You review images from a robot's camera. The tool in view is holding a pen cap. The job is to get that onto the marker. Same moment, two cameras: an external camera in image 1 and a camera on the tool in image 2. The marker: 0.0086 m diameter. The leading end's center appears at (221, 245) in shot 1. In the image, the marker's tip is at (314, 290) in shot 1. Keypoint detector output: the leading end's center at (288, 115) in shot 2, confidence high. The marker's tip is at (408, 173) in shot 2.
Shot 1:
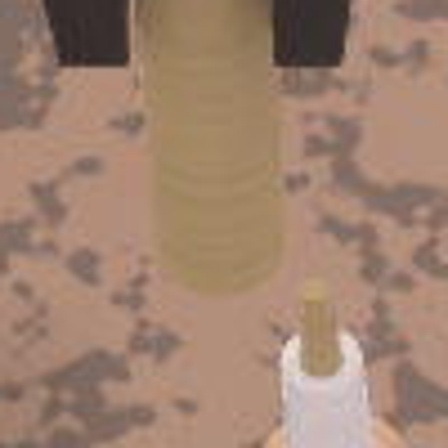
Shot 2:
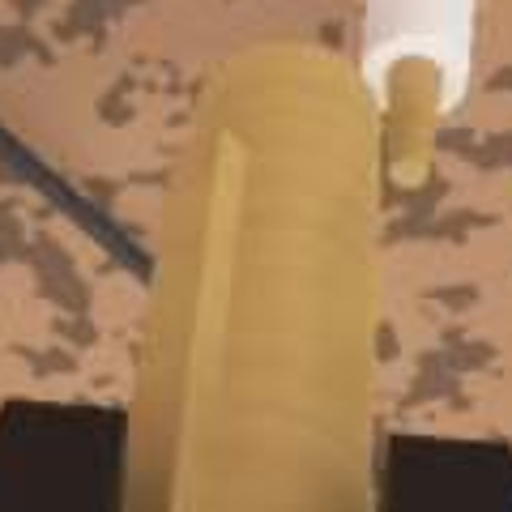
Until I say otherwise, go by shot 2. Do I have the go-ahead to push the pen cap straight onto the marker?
Not yet. Swing the pen cap's rear end 2° left, pivoting on its leading end. Shift the pen cap 8.5 mm right and 4.8 mm away from the camera. Then guide it straight on.
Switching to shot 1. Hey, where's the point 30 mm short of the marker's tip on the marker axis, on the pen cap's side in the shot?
(292, 85)
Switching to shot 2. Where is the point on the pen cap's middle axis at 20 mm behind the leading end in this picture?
(269, 325)
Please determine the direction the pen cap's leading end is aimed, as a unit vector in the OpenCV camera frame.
[0.05, -0.63, 0.78]
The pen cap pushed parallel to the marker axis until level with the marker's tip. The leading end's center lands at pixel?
(290, 106)
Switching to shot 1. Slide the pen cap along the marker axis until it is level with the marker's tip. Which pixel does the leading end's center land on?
(222, 252)
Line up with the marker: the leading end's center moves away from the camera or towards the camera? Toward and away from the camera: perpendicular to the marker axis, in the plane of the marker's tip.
towards
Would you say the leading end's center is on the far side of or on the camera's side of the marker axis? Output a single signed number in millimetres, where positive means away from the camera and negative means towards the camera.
5.5
